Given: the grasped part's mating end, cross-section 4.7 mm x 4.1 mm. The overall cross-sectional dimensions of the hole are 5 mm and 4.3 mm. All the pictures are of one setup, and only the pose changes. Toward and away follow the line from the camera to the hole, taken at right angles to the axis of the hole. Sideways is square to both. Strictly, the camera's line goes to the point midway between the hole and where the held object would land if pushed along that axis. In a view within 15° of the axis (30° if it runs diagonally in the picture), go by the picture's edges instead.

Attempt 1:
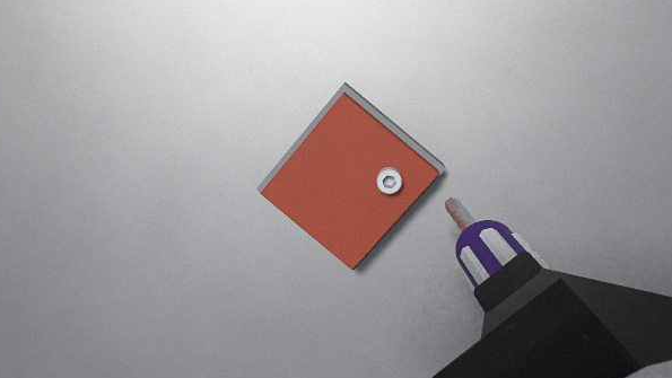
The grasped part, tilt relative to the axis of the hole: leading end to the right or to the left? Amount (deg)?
left, 8.4°
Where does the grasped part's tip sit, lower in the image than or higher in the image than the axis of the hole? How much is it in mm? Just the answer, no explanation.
lower, 1 mm
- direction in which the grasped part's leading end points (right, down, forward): [0.00, -0.29, 0.96]

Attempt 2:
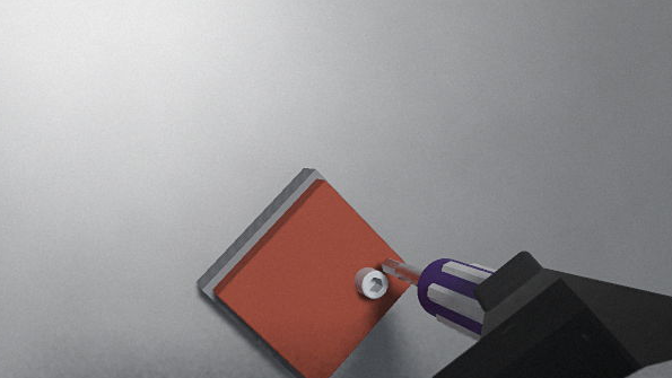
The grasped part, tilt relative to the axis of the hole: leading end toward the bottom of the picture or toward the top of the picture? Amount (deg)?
0.0°
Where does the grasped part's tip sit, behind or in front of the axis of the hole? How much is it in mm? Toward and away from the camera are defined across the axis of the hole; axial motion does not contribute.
0 mm
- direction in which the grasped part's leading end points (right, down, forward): [-0.25, -0.04, 0.97]

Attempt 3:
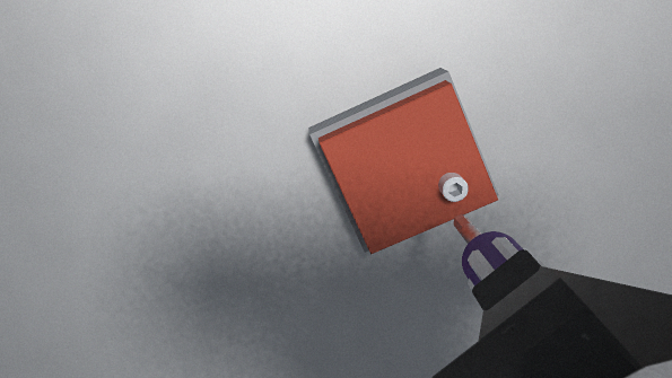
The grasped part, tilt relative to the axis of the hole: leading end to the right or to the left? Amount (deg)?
right, 1.0°
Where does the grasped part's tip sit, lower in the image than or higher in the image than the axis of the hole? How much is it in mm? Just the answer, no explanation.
lower, 4 mm
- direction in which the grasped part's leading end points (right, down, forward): [0.03, -0.22, 0.97]

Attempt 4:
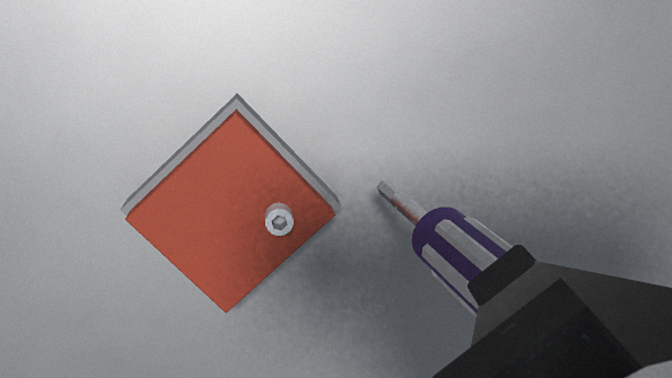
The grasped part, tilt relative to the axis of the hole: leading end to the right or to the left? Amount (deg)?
left, 9.8°
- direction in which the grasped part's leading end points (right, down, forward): [-0.26, -0.34, 0.90]

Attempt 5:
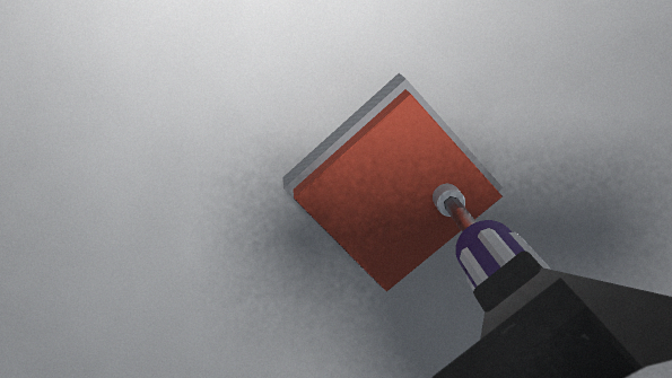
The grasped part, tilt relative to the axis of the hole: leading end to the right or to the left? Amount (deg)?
0.0°
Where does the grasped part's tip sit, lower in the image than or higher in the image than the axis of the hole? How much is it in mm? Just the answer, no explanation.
0 mm
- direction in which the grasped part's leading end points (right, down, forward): [0.00, -0.29, 0.96]

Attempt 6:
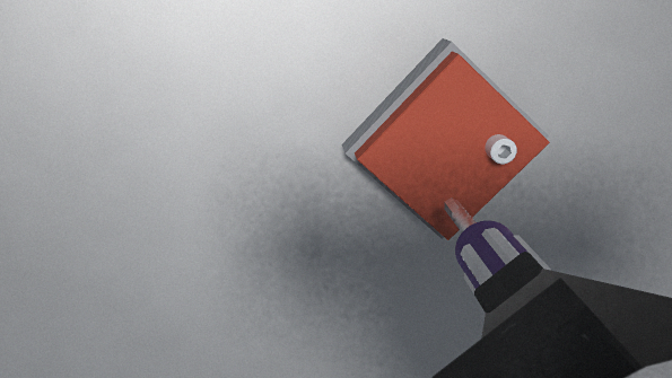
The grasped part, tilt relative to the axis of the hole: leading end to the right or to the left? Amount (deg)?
0.0°
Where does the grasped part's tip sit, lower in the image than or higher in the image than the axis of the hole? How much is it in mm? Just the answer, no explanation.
lower, 11 mm
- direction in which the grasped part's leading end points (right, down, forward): [0.00, -0.28, 0.96]
